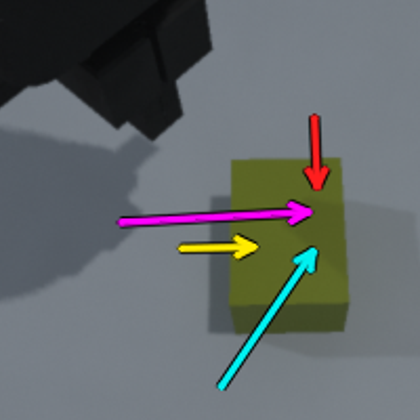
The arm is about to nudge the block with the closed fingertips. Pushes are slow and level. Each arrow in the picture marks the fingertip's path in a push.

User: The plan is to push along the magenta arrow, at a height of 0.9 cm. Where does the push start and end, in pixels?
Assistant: From [121, 222] to [307, 212]

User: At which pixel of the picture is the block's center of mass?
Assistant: [288, 246]

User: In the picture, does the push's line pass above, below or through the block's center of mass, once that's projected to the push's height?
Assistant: Above it

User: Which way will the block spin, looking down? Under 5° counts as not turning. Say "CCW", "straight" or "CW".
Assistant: CW
